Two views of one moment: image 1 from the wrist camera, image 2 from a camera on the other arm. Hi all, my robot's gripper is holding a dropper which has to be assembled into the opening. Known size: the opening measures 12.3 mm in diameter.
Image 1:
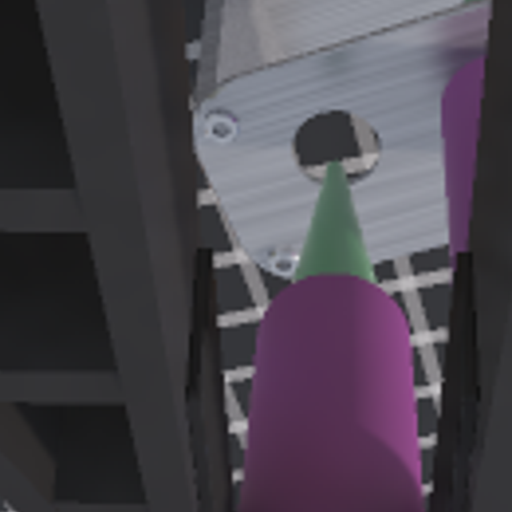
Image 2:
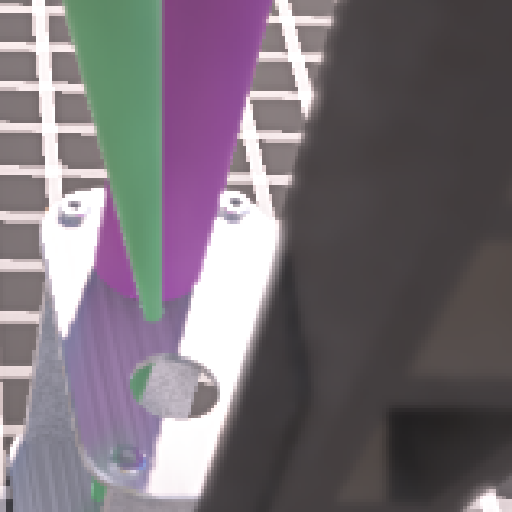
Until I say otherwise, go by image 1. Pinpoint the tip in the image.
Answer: (335, 169)
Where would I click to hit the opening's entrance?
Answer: (336, 149)
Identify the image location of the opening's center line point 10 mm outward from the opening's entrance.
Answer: (335, 193)
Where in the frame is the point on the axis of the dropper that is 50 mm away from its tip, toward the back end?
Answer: (333, 335)
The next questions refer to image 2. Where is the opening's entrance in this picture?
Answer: (175, 386)
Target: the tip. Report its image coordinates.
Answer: (153, 315)
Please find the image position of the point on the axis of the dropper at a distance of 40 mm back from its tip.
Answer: (116, 31)
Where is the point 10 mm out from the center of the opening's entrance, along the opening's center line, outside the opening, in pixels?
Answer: (189, 332)
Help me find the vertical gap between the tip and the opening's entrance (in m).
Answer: 0.0116 m
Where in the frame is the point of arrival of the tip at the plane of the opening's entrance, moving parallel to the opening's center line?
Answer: (139, 378)
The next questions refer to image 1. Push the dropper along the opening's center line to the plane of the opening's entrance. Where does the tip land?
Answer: (336, 118)
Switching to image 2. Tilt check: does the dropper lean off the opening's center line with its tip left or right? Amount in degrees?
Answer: Right, 15°
